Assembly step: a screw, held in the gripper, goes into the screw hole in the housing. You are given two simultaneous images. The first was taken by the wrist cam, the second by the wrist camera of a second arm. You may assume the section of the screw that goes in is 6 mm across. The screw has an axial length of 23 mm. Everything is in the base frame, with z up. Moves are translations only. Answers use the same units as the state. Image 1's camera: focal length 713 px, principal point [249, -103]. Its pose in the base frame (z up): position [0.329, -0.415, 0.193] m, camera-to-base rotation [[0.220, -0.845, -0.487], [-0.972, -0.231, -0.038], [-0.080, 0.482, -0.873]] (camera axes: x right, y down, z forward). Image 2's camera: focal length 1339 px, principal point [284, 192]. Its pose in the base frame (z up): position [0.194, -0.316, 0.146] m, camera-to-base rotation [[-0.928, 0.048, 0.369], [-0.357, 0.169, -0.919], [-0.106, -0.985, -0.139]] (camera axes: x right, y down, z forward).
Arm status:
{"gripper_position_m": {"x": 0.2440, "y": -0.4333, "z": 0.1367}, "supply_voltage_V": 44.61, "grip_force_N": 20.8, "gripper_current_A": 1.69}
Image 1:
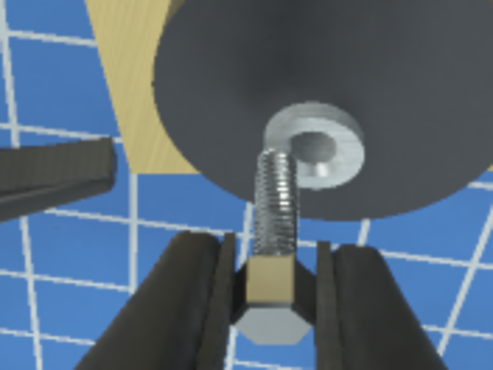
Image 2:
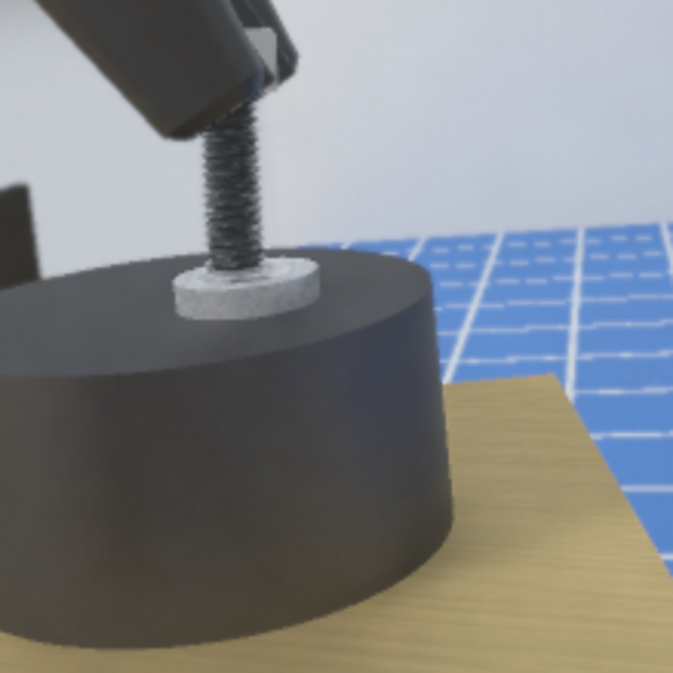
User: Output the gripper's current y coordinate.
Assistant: -0.4333 m
